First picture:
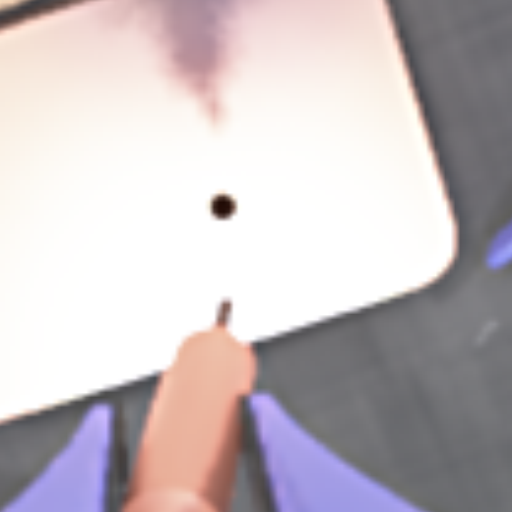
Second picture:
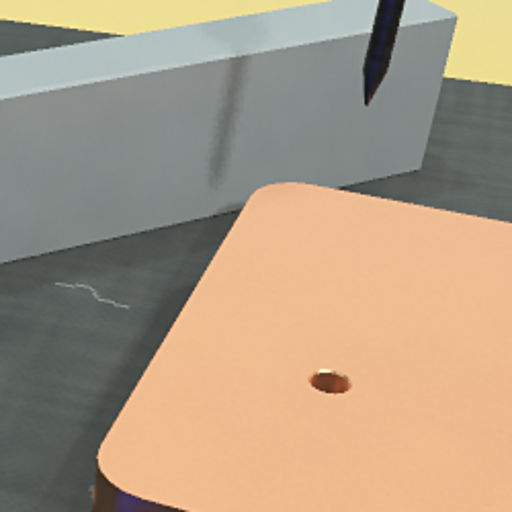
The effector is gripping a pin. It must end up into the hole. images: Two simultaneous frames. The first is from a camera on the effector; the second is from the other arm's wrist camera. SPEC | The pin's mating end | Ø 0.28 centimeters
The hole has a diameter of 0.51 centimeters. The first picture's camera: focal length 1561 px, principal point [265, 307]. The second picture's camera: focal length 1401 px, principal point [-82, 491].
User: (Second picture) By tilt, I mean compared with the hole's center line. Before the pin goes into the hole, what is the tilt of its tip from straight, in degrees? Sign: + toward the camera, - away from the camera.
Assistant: +5°
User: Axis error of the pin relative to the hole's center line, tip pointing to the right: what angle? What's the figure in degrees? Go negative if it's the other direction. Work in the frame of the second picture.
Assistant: -2
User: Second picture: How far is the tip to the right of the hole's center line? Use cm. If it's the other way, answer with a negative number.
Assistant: -0.29
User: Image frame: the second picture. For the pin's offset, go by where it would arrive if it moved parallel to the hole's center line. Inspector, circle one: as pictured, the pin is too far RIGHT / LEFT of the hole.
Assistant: Left
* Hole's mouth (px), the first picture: [223, 207]
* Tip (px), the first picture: [228, 295]
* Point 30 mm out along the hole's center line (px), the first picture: [225, 259]
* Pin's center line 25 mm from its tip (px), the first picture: [213, 357]
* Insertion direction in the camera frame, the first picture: [-0.04, -0.31, 0.95]
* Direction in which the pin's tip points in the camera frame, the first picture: [0.05, -0.32, 0.95]
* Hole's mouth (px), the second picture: [330, 381]
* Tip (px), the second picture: [366, 105]
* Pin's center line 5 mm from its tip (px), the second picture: [376, 62]
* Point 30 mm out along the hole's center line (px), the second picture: [377, 170]
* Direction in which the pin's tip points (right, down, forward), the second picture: [-0.06, 0.82, 0.57]
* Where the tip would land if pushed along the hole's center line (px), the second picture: [308, 373]
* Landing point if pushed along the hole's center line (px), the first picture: [225, 225]
